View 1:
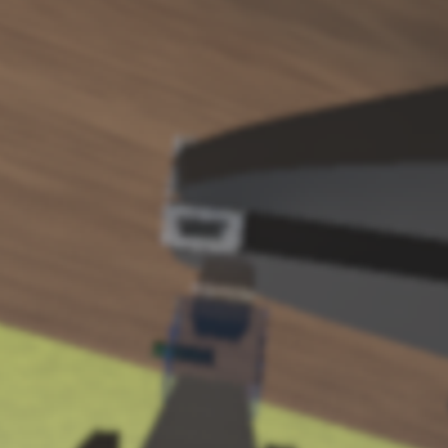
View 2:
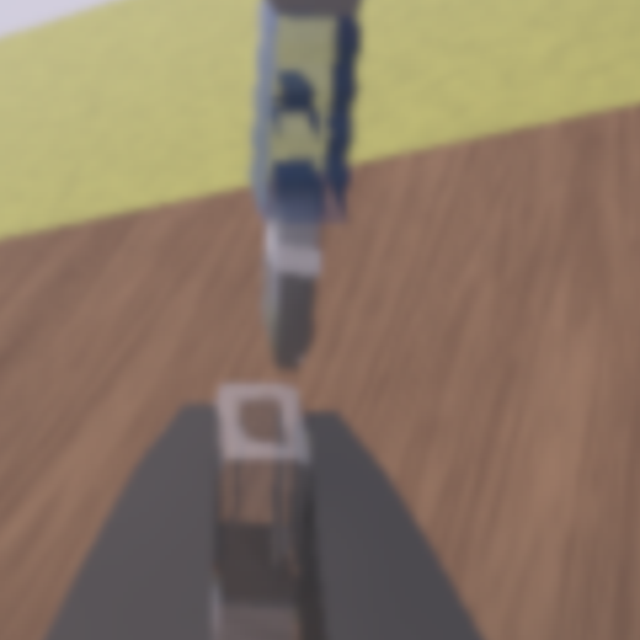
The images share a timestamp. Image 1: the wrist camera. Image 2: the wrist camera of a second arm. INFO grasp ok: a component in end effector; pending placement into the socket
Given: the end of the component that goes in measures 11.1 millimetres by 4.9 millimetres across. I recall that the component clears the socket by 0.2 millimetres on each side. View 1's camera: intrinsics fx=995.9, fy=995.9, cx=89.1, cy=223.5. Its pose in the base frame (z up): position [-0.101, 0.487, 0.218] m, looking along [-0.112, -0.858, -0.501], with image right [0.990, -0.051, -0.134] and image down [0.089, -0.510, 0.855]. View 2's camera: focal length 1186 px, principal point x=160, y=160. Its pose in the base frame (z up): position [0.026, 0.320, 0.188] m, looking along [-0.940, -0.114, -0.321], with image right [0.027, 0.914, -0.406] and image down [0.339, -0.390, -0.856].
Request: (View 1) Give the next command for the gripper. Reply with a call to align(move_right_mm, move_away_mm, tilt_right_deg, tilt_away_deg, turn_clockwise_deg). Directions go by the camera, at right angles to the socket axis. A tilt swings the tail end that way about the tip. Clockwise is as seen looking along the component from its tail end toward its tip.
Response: align(-6.1, 1.0, 3, 1, 1)
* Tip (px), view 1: x=229, y=259
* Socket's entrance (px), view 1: x=201, y=229
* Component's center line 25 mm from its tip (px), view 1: x=218, y=337
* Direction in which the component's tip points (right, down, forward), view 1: [0.19, -0.54, 0.82]
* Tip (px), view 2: x=283, y=360
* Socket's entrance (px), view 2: x=262, y=417
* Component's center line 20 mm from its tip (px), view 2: x=295, y=196
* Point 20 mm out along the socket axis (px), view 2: x=271, y=270
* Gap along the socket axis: 11.4 mm
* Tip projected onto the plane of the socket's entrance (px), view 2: x=277, y=445
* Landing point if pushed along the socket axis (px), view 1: x=230, y=227
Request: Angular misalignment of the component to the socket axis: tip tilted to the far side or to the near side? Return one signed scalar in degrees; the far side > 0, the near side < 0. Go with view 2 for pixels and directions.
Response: -3
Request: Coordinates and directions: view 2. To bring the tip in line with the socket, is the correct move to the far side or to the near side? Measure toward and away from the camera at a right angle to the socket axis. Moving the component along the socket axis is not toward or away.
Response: Far side
